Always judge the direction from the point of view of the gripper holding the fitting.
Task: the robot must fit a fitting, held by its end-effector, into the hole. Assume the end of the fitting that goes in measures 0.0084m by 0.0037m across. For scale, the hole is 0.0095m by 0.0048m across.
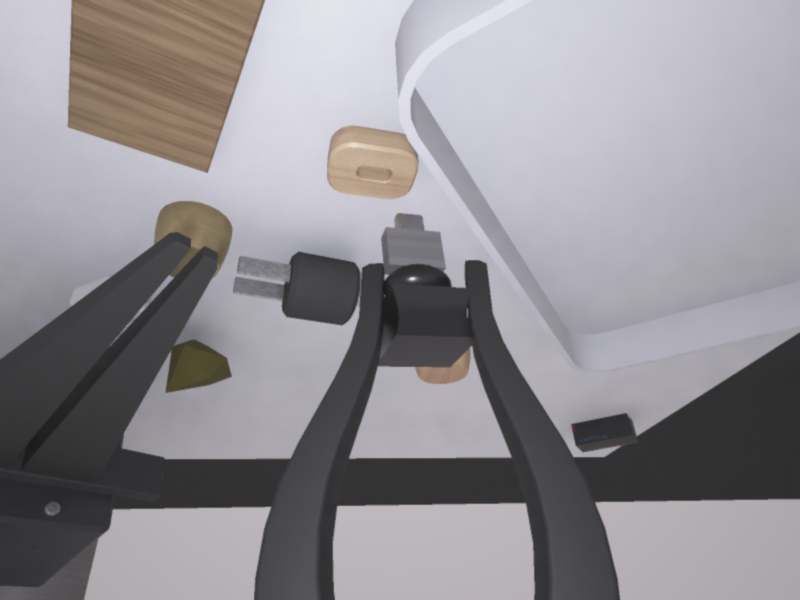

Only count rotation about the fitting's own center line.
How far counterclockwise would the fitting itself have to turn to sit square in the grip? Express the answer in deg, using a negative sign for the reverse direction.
19
